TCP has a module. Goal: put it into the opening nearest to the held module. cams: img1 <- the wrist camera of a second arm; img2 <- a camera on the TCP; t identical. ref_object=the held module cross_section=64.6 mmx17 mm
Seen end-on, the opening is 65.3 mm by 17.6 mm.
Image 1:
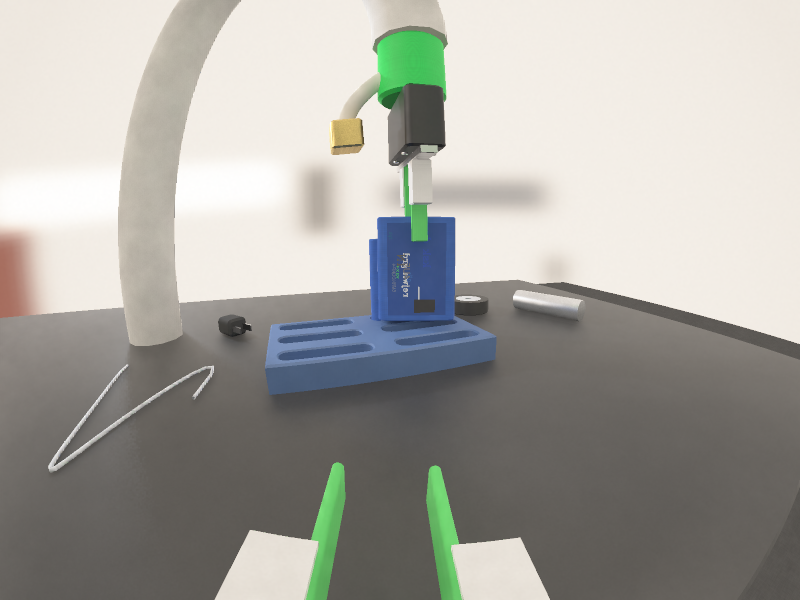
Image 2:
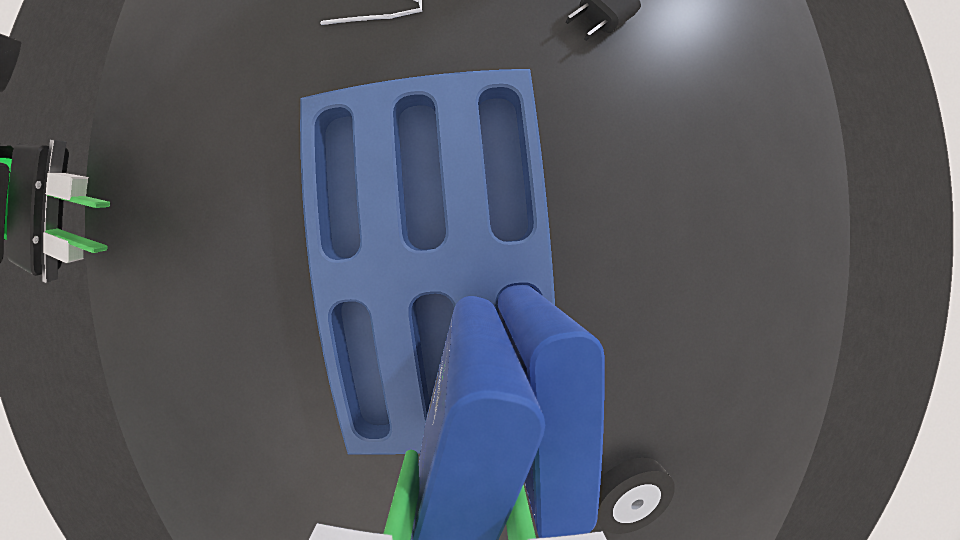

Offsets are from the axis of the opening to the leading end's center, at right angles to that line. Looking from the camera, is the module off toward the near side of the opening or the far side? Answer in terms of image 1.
Far side
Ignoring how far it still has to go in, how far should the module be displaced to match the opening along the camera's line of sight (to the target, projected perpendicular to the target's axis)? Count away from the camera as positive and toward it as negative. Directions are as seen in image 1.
-7.4 mm
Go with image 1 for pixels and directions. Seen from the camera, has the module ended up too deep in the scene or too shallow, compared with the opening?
Too deep
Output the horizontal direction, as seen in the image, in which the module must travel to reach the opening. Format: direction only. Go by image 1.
right
